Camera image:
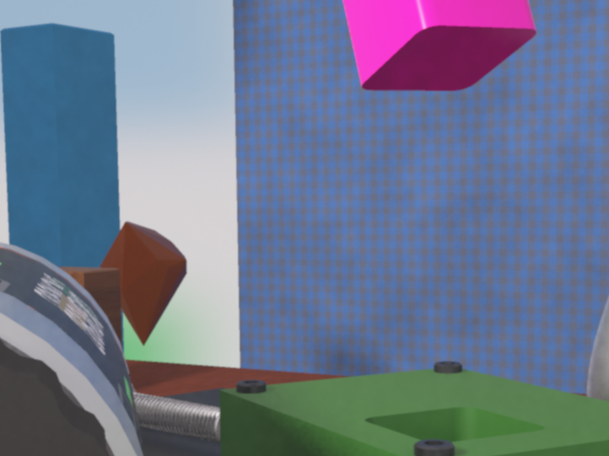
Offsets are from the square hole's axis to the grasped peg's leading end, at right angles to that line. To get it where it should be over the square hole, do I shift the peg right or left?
right
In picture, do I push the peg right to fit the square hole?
Yes
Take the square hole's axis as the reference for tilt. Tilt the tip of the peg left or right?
Left
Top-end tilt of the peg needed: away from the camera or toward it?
The top end needs tilting 17° toward the camera.
